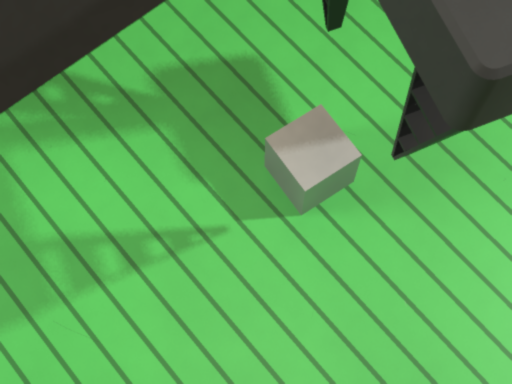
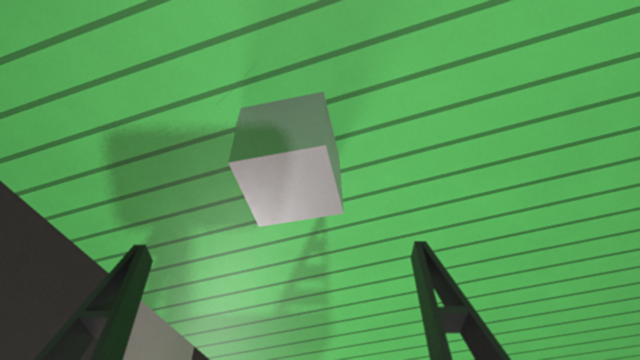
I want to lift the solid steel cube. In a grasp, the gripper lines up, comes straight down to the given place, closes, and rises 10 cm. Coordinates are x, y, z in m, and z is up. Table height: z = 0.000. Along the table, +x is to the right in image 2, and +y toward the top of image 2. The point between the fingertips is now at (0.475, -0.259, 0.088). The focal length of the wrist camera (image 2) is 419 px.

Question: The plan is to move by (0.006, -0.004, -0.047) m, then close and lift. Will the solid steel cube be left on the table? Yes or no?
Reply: Yes

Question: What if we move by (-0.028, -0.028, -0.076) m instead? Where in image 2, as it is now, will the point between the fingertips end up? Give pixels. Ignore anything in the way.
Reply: (232, 157)

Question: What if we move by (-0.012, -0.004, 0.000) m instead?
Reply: (240, 259)

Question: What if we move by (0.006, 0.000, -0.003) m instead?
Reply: (301, 243)

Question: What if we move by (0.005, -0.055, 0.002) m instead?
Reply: (305, 348)
